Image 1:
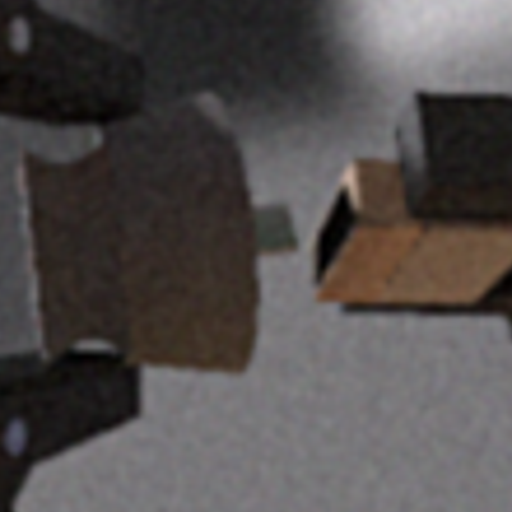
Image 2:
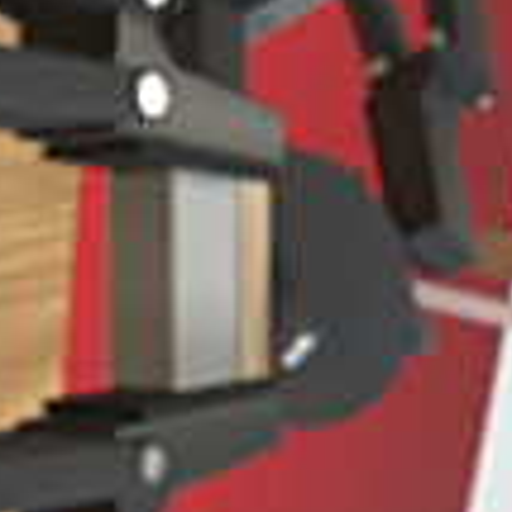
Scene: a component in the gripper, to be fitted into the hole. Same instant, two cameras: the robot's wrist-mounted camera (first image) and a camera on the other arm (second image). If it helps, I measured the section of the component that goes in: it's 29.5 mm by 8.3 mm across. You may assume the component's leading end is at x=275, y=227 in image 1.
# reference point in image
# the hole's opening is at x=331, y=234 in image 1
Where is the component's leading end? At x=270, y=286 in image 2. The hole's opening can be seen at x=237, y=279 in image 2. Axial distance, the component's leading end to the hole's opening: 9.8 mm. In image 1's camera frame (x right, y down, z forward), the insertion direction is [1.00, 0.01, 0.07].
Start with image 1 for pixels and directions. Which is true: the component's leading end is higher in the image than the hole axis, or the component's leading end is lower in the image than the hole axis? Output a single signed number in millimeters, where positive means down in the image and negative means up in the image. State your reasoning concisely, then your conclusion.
Leading end at x=275, y=227, hole at x=331, y=234
Gap along the axis ≈ 9.8 mm
Pushed straight in, it lands at x=329, y=228
Its miss has a component of 6.3 px up in the image
Scale that way ≈ 5.68 px/mm
Offset = 6.3 / 5.68 = 1.1 mm
Answer: -1.1
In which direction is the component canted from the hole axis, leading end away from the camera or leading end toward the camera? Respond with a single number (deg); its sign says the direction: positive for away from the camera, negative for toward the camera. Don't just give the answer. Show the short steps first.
If it were straight, the component would be seen about 79° from end-on
It's seen about 76° from end-on
Its back end leans 79 - 76 = 3° toward the camera, so its leading end points away from the camera
Answer: 3
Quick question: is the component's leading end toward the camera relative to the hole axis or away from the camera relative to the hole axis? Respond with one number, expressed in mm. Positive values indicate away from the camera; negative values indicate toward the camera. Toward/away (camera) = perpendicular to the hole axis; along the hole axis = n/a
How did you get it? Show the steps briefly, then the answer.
Image 1: leading end at x=275, y=227, hole at x=331, y=234
Image 2: leading end at x=270, y=286, hole at x=237, y=279
Let g be the gap along the axis, d the offset away from image 1's camera, and s the offset downward in image 1
s ≈ -1.1 mm
In image 1 it looks 9.9 mm out along the axis: 0.97 g + 0.24 d = 9.9
In image 2 it looks 1.3 mm across the axis (down is positive): 0.91 d + 0.41 s = 1.3
Solving: g = 9.7 mm, d = 1.9 mm
Answer: 1.9
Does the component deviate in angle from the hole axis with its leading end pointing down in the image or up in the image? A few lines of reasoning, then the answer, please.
Leading end at x=275, y=227
30 mm back along its center line: x=106, y=246
If it were straight, that would be at x=104, y=225
The difference has a component of 21.2 px down in the image
At about 5.81 px/mm, that's 21.2 / 5.81 = 3.6 mm
Its back end leans asin(3.6 / 30) = 7° that way, so its leading end points up in the image
Answer: Up
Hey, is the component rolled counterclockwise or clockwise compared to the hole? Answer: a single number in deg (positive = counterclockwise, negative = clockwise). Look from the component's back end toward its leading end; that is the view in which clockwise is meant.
-24
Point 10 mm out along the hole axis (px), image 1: x=276, y=234
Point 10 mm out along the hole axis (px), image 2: x=262, y=279
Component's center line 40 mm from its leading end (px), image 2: x=327, y=285
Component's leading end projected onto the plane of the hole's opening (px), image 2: x=246, y=287
